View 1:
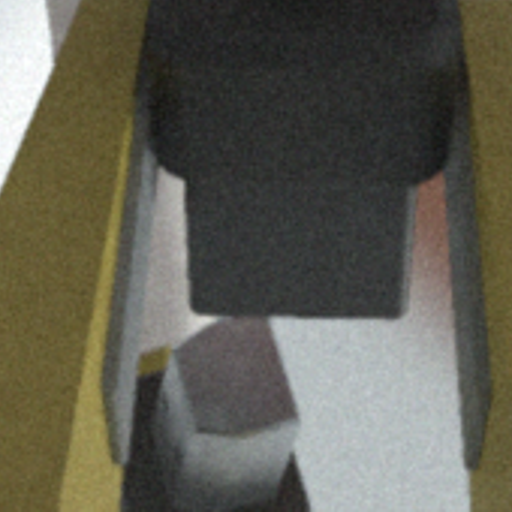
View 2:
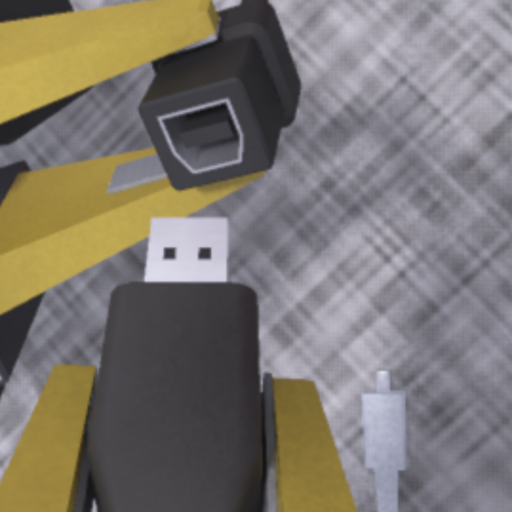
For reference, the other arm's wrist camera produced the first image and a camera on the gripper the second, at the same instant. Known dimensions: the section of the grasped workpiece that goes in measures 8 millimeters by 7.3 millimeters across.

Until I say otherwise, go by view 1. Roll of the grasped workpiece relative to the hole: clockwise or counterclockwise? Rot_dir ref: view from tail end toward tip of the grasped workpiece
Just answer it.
Clockwise
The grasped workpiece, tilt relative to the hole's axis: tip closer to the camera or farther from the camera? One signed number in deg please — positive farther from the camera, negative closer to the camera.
-6
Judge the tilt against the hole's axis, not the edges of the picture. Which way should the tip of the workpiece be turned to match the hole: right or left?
Left
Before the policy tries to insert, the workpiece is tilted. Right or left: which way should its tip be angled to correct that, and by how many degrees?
Left, 10 degrees
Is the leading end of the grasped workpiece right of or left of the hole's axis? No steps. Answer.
Left
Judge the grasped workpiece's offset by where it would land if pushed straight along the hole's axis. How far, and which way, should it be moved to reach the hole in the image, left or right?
4.2 mm right
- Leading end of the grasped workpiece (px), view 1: (234, 374)
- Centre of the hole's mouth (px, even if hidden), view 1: (300, 220)
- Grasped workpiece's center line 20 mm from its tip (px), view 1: (193, 502)
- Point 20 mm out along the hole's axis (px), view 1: (296, 406)
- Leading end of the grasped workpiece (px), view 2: (190, 241)
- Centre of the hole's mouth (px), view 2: (205, 138)
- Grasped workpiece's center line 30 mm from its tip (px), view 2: (176, 492)
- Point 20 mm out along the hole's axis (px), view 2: (170, 230)
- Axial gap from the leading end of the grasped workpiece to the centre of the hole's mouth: 15.9 mm
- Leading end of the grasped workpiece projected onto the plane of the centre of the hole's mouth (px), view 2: (215, 167)
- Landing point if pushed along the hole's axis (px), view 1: (232, 223)
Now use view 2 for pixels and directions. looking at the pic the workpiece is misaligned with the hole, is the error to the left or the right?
to the right
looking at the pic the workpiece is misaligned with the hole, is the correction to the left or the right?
to the left
